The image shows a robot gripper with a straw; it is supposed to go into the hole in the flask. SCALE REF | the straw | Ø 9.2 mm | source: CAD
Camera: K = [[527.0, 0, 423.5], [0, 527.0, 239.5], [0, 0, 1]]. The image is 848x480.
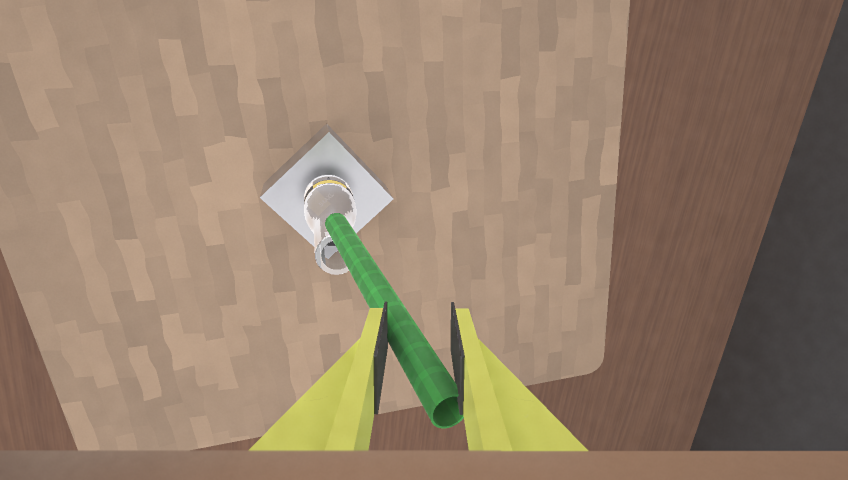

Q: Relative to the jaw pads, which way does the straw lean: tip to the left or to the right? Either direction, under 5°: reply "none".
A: left
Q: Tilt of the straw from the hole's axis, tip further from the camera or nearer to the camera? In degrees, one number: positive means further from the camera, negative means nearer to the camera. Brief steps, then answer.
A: Tip at (336, 223)
50 mm back along its center line: (367, 275)
If it were straight, that would be at (344, 271)
The difference has a component of 8.7 px further from the camera
At about 2.75 px/mm, that's 8.7 / 2.75 = 3.2 mm
Its tail end leans asin(3.2 / 50) = 4° that way, so its tip points nearer to the camera
Answer: -4
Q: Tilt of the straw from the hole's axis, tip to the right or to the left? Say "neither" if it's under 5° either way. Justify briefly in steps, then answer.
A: Tip at (336, 223)
50 mm back along its center line: (367, 275)
If it were straight, that would be at (344, 271)
The difference has a component of 22.1 px to the right
At about 3.04 px/mm, that's 22.1 / 3.04 = 7.3 mm
Its tail end leans asin(7.3 / 50) = 8° that way, so its tip points to the left
Answer: left
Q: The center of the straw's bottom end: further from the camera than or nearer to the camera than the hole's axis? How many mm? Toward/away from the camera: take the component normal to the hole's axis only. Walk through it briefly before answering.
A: Tip at (336, 223), hole at (337, 255)
Gap along the axis ≈ 2.2 mm
Pushed straight in, it lands at (335, 221)
Its miss has a component of 33.2 px nearer to the camera
Scale that way ≈ 2.21 px/mm
Offset = 33.2 / 2.21 = 15.0 mm
Answer: nearer, 15.0 mm
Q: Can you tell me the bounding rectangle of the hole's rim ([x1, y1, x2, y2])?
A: [321, 240, 353, 269]
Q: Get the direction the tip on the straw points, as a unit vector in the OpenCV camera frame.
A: [-0.35, -0.38, 0.86]
